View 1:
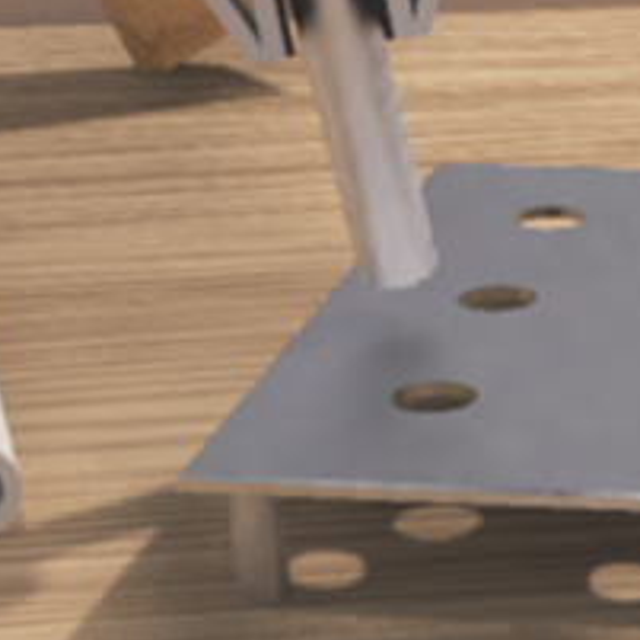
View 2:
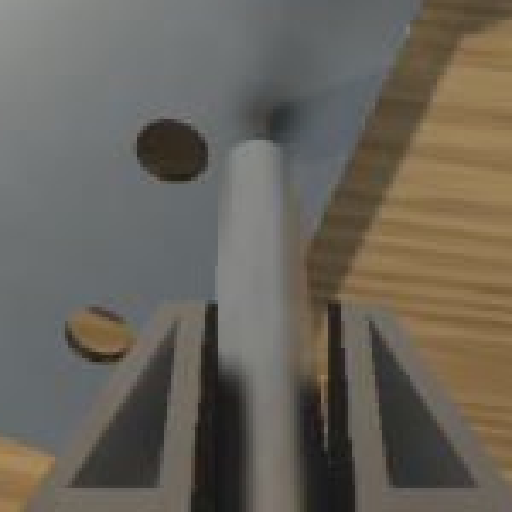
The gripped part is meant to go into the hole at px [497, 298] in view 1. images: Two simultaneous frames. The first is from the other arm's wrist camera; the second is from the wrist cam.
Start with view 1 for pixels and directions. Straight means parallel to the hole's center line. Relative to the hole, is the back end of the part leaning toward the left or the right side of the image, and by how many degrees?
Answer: Toward the left side, 9 degrees

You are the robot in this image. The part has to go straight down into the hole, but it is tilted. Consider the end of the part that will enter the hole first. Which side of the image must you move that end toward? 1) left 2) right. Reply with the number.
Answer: 1

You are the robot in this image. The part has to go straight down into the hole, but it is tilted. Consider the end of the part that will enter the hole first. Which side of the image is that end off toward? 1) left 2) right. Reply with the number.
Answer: 2

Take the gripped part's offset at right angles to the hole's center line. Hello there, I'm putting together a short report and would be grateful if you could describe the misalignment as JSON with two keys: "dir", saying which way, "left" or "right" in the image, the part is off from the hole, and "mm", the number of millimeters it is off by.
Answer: {"dir": "left", "mm": 10.2}

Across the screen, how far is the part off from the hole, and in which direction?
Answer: 10.2 mm to the left

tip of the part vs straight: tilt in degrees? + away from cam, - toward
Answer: +9°

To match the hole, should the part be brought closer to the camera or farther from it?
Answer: Farther

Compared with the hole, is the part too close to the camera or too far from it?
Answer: Too close
